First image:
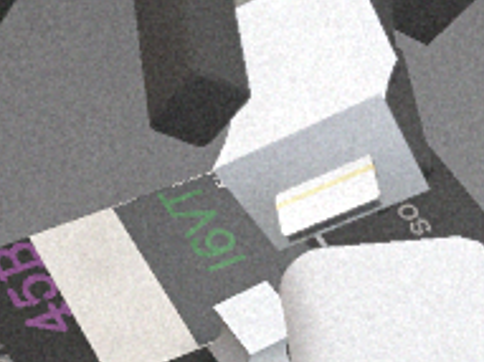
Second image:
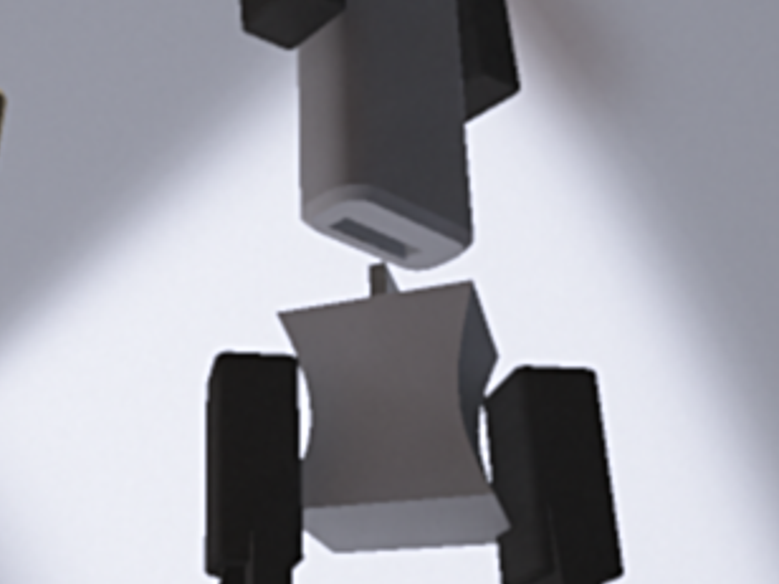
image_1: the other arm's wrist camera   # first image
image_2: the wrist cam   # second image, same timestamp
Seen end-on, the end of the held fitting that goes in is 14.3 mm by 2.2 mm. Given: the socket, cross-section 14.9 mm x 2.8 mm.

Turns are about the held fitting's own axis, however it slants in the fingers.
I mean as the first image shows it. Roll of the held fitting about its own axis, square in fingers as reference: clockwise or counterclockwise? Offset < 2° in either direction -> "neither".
clockwise

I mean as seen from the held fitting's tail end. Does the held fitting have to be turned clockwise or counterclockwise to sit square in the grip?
clockwise
